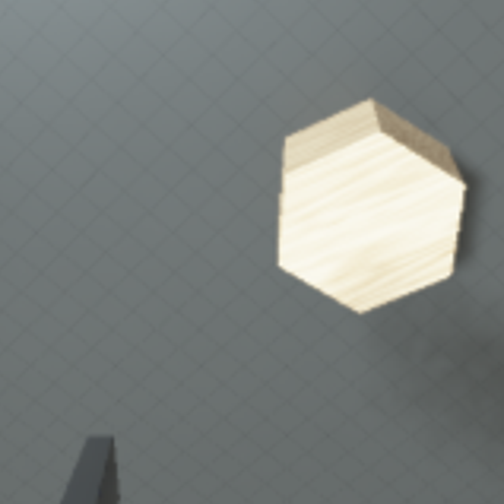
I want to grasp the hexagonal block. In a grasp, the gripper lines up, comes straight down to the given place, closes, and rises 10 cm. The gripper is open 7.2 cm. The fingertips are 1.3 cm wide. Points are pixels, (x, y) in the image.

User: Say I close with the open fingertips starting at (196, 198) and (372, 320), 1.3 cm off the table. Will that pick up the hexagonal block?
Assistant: No.
